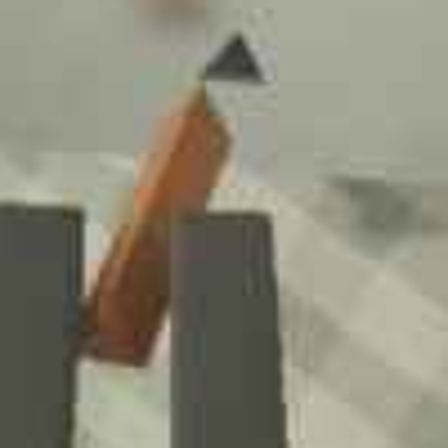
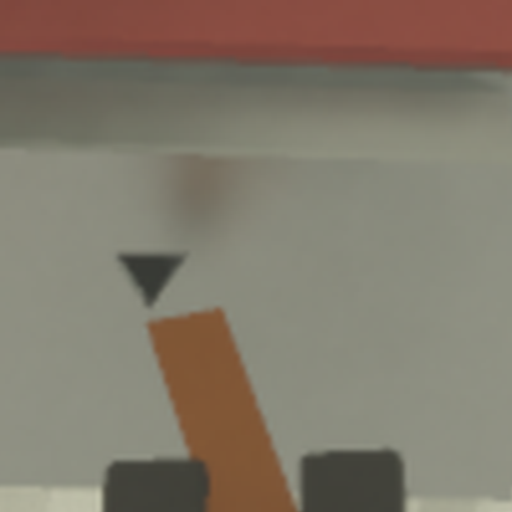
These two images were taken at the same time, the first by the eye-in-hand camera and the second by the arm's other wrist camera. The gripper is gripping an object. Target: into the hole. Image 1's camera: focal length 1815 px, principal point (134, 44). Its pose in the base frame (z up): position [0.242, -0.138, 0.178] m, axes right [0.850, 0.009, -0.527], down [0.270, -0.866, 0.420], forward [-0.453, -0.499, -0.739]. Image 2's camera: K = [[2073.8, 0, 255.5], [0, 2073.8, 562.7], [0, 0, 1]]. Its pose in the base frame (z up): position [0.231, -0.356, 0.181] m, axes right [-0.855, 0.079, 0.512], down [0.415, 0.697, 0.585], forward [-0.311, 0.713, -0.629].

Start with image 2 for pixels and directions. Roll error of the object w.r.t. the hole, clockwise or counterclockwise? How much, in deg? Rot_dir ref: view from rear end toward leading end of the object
5° counterclockwise
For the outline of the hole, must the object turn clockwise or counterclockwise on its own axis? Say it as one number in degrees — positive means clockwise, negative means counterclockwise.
5
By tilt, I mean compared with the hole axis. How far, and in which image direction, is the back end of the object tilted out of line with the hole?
14° to the right
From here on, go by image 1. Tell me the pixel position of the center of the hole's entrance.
(234, 65)
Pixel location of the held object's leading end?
(199, 114)
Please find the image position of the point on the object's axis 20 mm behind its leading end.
(151, 229)
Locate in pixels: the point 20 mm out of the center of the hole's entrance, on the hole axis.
(242, 183)
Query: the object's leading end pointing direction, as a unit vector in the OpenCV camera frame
[0.25, -0.49, 0.83]
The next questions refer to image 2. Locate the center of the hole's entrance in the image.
(148, 272)
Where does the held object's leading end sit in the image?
(184, 329)
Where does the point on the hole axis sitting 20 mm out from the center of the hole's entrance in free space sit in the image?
(136, 399)
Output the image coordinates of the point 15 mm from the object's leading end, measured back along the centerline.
(219, 431)
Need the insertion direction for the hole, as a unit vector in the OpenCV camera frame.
[0.01, -0.67, 0.74]
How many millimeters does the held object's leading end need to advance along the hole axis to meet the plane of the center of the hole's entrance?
9.3 mm
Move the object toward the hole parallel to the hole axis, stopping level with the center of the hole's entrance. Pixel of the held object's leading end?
(188, 273)
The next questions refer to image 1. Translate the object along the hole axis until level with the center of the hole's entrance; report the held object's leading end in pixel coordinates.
(197, 61)
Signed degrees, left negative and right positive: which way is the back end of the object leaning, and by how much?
-14°
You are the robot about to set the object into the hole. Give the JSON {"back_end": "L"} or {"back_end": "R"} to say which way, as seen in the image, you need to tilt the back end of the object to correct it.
{"back_end": "R"}
